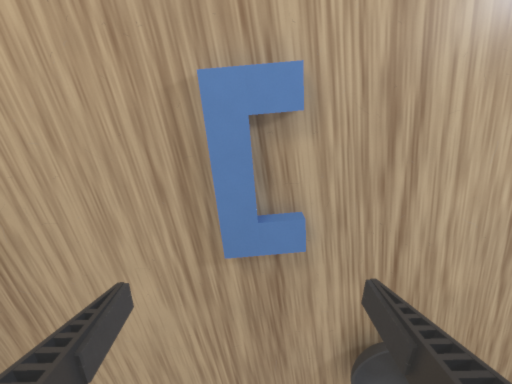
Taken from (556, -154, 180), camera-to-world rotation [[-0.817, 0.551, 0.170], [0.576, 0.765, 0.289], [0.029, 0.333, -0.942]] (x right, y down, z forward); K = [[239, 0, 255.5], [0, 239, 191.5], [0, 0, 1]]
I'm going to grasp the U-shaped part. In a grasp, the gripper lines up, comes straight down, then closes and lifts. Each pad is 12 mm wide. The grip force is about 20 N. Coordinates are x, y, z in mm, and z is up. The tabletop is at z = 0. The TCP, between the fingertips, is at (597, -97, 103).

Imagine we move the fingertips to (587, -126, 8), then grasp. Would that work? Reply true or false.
true

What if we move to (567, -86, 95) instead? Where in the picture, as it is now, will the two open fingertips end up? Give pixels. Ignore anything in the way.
(211, 261) and (428, 258)

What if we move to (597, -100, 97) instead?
(133, 278) and (354, 275)

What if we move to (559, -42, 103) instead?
(287, 332) and (493, 328)

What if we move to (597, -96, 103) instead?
(132, 294) and (363, 291)
